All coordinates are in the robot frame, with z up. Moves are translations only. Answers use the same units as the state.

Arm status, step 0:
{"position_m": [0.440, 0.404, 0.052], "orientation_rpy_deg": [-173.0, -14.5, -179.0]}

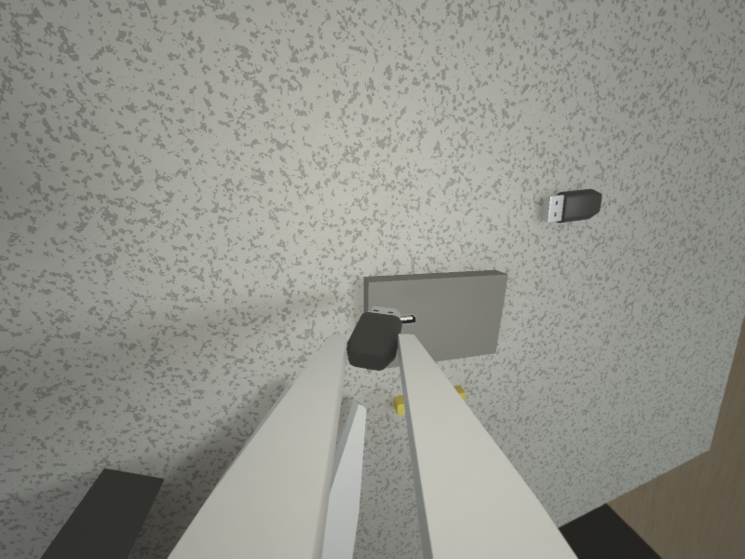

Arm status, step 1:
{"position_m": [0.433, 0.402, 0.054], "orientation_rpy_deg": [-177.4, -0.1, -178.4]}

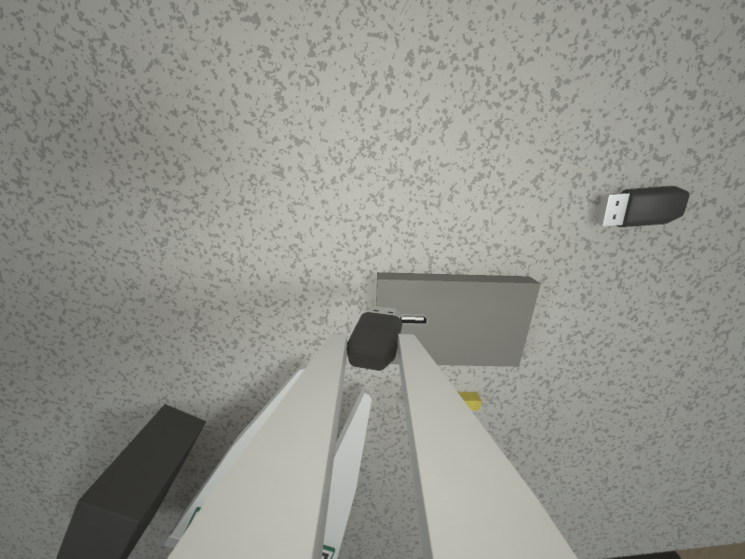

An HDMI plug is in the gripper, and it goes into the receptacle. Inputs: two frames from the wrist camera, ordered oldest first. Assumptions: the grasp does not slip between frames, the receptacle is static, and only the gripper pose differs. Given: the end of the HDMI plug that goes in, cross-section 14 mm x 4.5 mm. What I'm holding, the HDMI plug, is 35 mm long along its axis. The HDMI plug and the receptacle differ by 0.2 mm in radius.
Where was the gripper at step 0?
[0.440, 0.404, 0.052]
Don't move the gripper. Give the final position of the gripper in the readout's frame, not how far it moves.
[0.433, 0.402, 0.054]
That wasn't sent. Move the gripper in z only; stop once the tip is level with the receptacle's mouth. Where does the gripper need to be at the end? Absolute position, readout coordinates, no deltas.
[0.433, 0.402, 0.036]
